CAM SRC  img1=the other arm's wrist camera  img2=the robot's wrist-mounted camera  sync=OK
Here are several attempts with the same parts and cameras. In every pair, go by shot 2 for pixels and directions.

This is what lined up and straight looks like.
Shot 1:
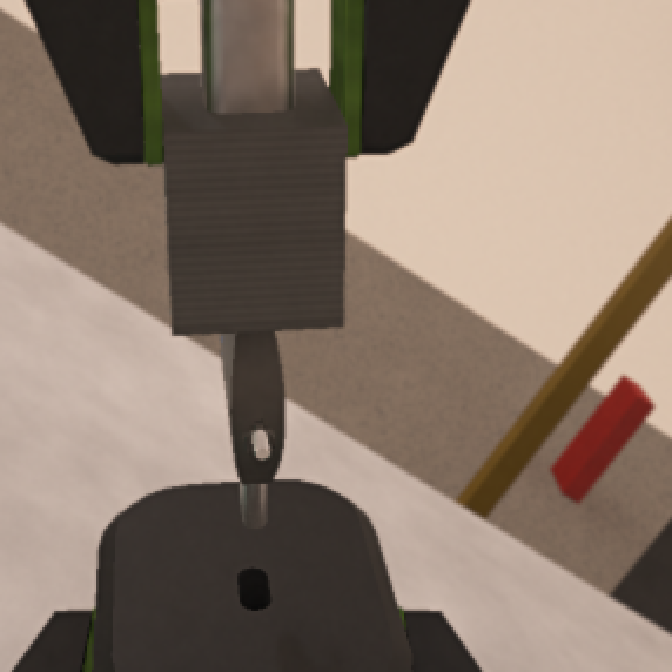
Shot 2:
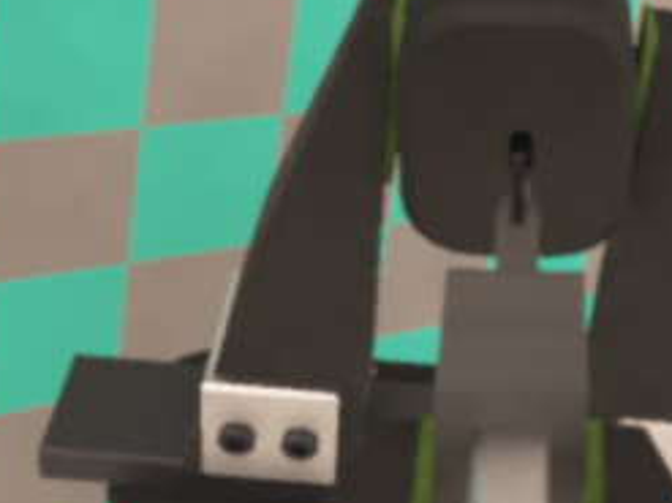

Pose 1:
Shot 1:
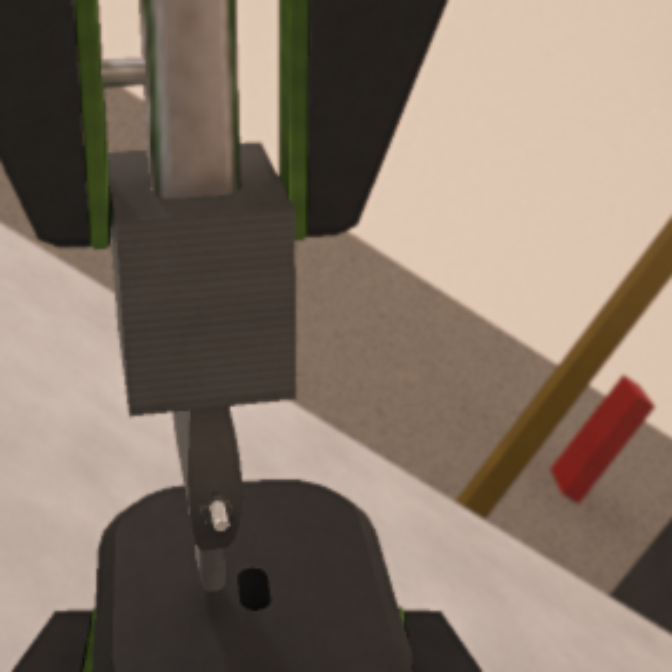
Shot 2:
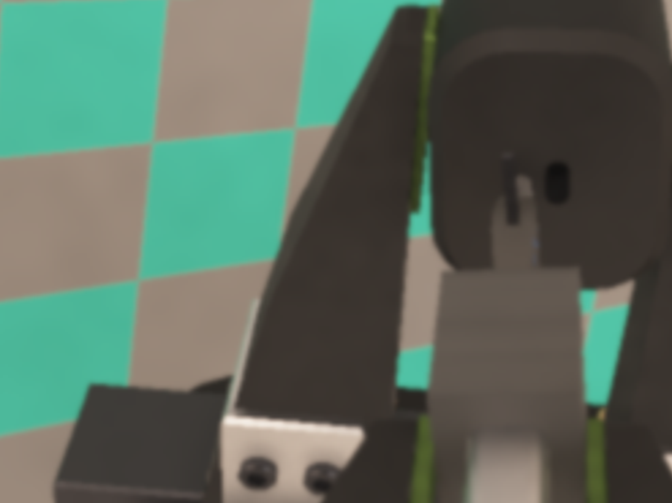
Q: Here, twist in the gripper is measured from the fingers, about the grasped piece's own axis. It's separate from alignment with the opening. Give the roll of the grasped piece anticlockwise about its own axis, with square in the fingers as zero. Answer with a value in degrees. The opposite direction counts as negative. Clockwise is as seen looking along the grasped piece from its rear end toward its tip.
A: 4.2

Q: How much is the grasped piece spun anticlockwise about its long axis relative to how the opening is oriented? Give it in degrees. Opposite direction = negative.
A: 4.2

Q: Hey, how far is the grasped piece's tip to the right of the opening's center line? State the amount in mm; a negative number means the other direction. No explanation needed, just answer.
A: -3.6

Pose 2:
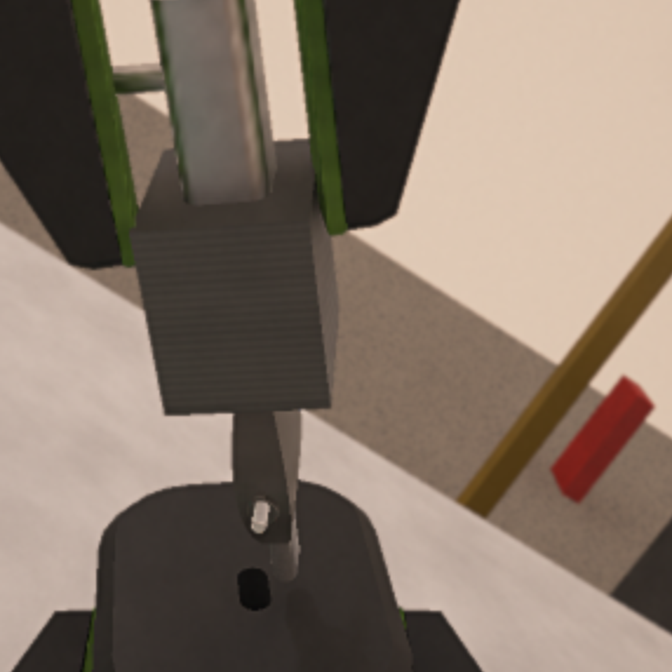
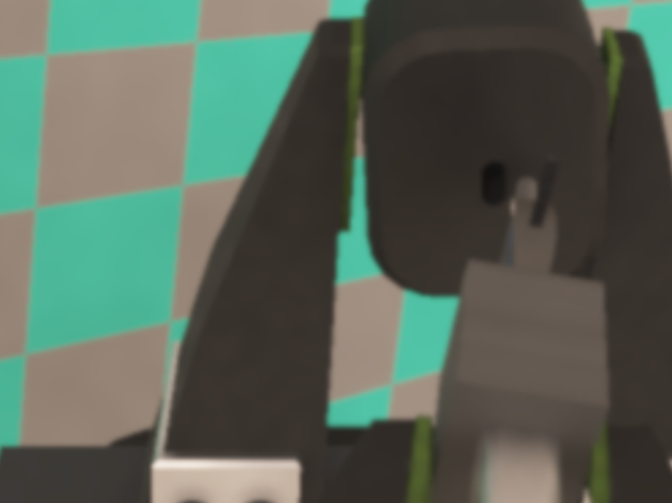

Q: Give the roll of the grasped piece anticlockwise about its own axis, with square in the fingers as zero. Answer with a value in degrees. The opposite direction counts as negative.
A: -11.0

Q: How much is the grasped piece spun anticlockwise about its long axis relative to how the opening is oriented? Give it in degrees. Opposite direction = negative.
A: -11.2

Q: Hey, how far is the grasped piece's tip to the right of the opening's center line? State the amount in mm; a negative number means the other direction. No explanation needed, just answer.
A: 2.7

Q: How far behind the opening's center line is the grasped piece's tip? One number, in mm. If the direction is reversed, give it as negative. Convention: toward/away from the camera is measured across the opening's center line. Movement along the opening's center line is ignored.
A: 0.4

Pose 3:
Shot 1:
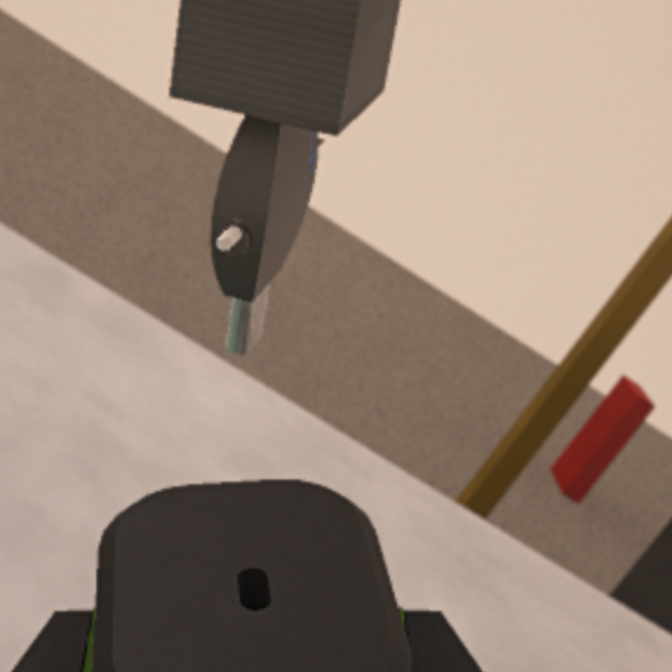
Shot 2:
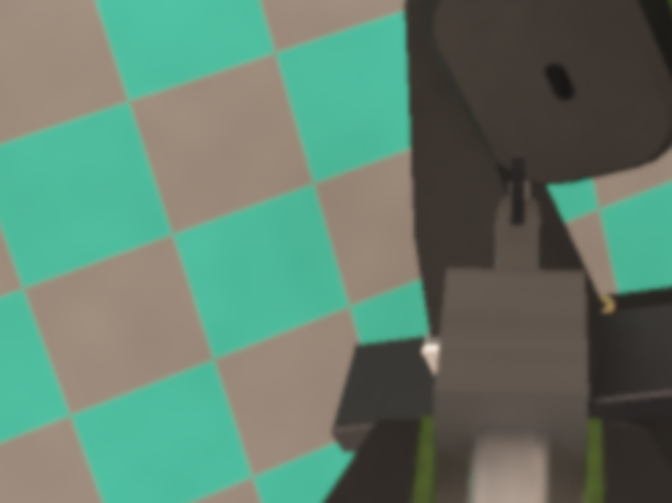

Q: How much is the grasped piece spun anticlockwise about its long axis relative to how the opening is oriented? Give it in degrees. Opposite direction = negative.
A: -23.7

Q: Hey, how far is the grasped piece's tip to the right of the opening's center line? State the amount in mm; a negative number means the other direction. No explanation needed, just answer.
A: -1.3

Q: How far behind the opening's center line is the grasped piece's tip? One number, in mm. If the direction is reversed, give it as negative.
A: -1.3

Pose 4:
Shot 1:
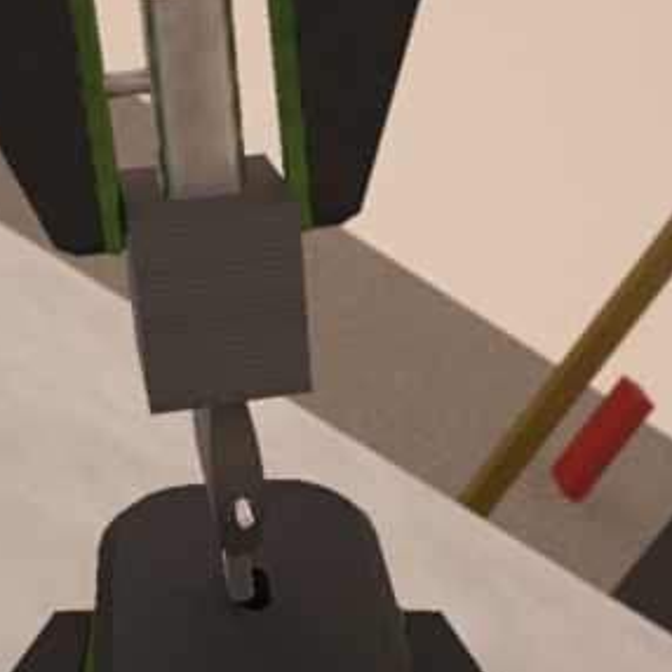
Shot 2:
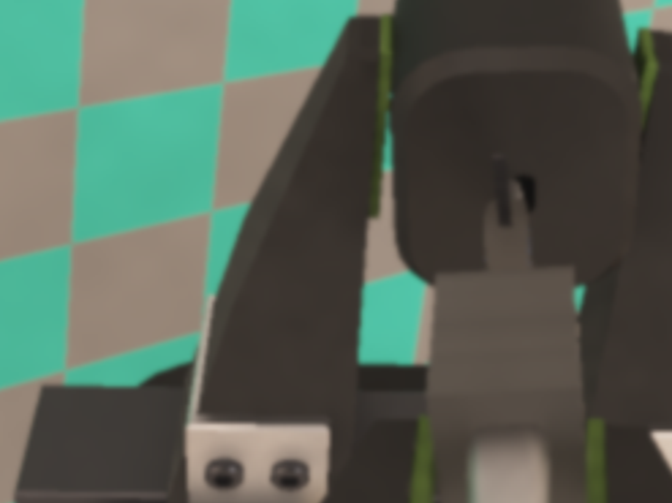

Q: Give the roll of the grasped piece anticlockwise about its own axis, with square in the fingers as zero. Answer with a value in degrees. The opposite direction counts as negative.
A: 4.9

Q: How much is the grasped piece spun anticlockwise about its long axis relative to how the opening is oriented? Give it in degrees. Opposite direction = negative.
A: 4.8

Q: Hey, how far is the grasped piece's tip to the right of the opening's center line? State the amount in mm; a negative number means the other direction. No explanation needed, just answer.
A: -1.2

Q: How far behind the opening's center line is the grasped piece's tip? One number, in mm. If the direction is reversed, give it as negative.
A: -0.1

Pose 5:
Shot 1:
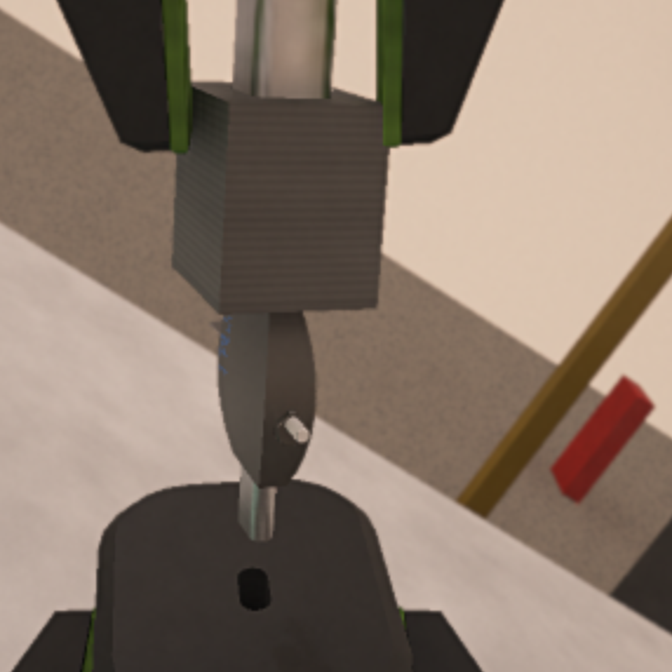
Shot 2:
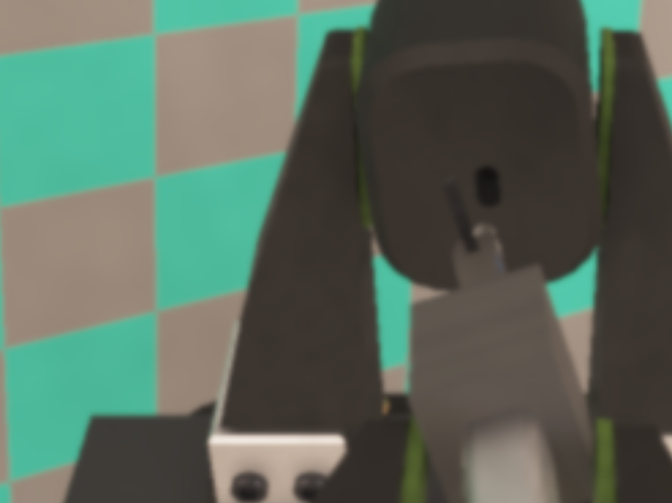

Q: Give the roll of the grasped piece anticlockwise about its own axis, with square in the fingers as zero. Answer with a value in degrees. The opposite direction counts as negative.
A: 18.3

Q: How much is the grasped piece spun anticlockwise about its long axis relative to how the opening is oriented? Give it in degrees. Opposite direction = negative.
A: 12.2

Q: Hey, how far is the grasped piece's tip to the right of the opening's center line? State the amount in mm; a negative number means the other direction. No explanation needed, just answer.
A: 0.2

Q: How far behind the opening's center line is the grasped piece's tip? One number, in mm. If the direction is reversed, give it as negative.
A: 1.7
